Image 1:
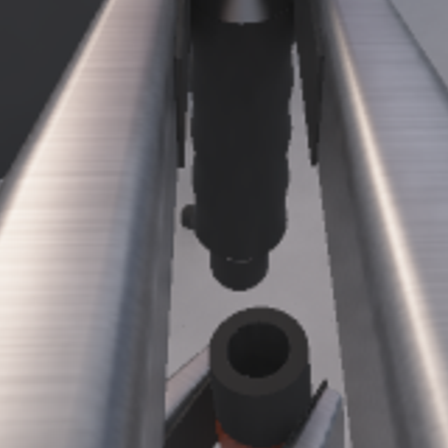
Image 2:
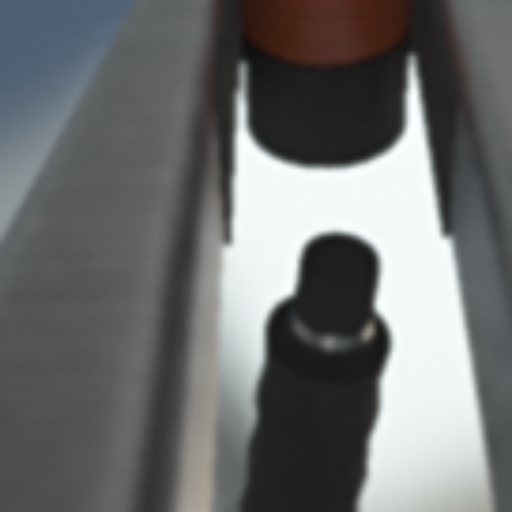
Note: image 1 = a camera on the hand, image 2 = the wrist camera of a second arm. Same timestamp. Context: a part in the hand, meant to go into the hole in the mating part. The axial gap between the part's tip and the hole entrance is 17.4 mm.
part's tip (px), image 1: (239, 266)
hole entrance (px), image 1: (258, 348)
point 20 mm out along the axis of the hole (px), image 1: (248, 252)
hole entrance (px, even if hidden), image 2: (326, 117)
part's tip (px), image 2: (341, 256)
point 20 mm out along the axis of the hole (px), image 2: (328, 269)
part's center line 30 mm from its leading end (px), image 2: (306, 466)
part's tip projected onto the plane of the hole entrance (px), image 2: (340, 122)
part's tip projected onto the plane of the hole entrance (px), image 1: (248, 349)
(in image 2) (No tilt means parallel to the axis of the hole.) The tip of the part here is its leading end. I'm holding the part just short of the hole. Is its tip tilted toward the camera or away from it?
Away from the camera.
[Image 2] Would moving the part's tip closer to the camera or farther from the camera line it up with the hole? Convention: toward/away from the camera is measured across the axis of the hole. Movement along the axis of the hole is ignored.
farther
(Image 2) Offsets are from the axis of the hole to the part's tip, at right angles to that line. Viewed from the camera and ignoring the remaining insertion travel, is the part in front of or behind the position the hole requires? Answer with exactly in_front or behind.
in_front
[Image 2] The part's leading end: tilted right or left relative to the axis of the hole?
right
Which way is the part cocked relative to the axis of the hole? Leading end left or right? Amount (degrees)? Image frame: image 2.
right, 8 deg
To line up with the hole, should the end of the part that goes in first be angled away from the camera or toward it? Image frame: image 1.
toward
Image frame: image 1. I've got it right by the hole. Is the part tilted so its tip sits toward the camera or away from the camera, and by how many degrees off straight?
Tip away from the camera, 7°
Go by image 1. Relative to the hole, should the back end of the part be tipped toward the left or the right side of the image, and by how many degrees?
Toward the left side, 5 degrees
